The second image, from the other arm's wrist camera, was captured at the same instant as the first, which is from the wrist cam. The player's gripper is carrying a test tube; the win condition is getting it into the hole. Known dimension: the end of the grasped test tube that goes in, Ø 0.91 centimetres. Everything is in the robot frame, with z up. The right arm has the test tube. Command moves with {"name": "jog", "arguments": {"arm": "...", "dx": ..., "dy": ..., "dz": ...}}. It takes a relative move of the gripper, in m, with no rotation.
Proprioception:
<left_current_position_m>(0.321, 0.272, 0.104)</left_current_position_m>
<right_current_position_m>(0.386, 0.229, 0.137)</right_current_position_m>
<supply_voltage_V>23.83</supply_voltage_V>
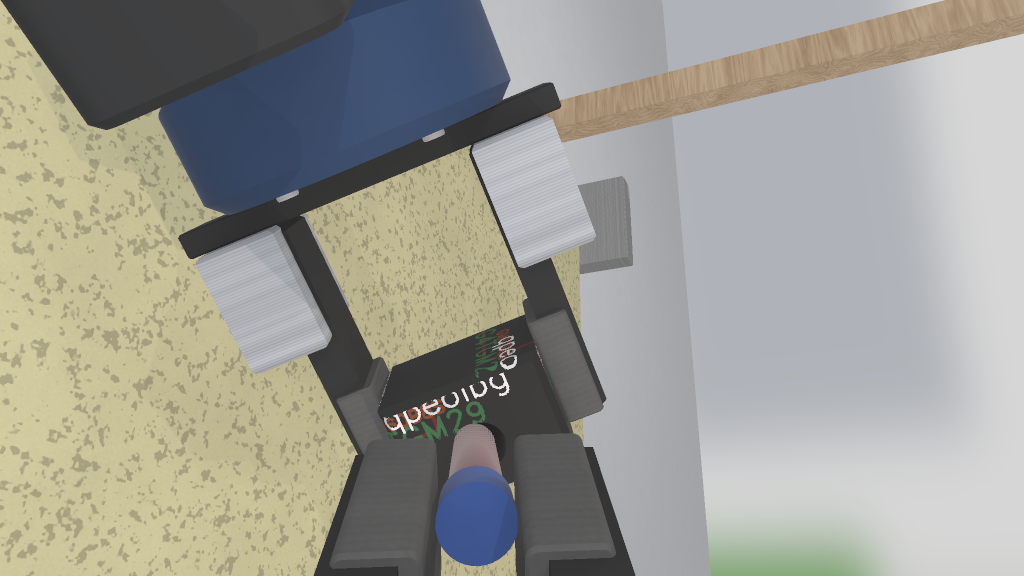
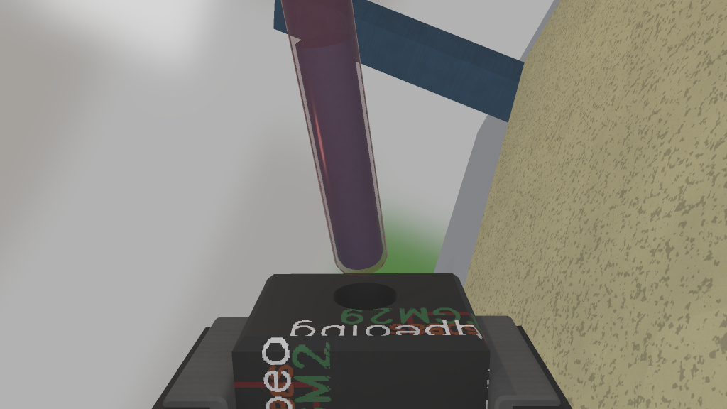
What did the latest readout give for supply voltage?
23.83 V
